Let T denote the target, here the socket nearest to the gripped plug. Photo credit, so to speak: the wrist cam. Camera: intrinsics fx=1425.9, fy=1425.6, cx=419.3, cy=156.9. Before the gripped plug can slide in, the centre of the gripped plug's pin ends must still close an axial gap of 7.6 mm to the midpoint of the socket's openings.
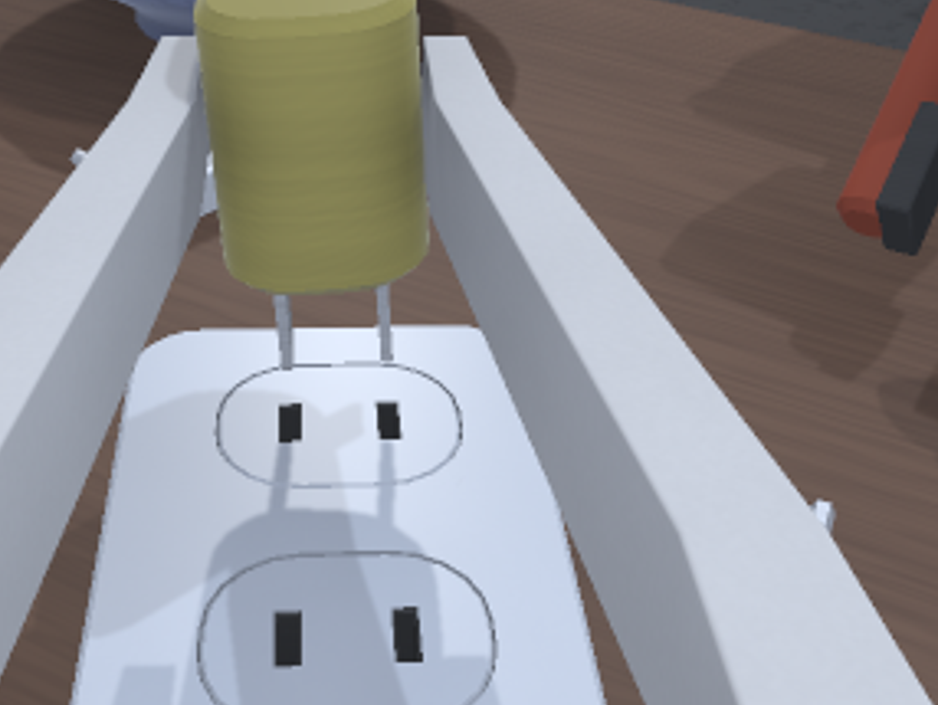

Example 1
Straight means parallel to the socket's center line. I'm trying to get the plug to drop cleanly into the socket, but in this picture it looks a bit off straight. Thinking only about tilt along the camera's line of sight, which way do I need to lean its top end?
Toward the camera
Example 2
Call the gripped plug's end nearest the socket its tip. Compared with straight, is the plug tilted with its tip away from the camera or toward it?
It's tilted with its tip toward the camera.
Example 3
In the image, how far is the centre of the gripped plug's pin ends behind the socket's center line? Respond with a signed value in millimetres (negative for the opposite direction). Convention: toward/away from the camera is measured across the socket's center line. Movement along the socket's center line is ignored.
4.3
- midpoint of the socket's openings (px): (339, 421)
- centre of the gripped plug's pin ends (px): (337, 354)
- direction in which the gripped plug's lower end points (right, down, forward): [0.05, 0.90, 0.44]
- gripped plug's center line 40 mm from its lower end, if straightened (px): (338, 71)
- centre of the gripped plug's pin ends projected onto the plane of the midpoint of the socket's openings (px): (337, 401)
